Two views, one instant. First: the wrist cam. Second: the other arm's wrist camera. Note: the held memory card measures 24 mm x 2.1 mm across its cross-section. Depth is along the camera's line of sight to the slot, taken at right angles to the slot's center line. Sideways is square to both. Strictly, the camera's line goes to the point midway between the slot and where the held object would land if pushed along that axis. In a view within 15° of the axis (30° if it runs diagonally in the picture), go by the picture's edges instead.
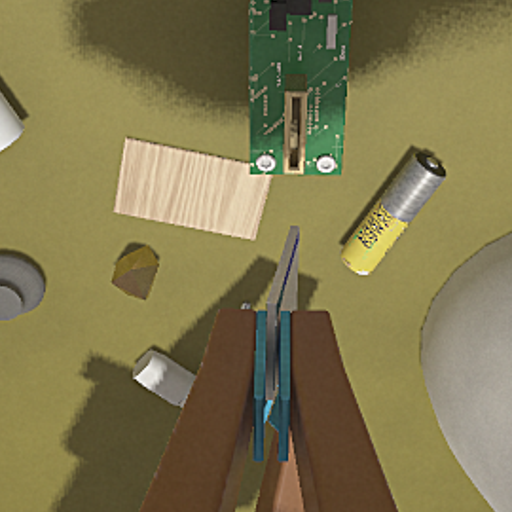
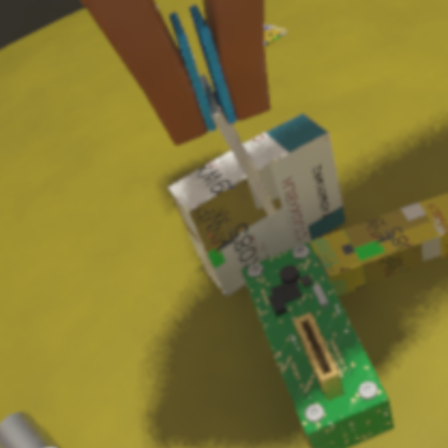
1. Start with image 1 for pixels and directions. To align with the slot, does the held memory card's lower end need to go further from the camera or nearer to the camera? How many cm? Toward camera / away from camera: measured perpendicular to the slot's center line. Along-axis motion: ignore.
Further, 0.1 cm
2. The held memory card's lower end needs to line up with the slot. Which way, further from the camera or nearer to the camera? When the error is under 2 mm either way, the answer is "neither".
neither
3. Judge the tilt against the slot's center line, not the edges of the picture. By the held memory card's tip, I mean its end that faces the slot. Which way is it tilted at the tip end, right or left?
right
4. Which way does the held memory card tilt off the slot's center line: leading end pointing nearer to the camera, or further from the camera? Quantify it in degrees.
Further, 5°
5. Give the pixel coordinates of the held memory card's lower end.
(293, 270)
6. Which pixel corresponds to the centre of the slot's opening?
(295, 134)
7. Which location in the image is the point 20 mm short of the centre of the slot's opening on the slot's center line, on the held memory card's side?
(295, 166)
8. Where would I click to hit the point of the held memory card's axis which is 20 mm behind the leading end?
(279, 319)
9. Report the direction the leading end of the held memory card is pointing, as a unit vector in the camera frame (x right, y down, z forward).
[0.16, -0.42, 0.90]
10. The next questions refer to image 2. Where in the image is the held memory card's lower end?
(261, 190)
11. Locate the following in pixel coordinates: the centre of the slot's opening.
(315, 345)
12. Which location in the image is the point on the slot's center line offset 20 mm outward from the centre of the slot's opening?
(303, 309)
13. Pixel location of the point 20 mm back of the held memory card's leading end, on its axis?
(229, 132)
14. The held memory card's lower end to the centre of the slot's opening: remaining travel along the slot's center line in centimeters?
7.1 cm
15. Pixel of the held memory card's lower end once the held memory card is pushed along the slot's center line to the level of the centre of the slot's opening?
(311, 344)
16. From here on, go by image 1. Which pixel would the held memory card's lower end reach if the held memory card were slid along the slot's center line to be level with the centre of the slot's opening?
(291, 131)
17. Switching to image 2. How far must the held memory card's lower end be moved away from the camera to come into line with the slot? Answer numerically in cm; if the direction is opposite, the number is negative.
-0.1
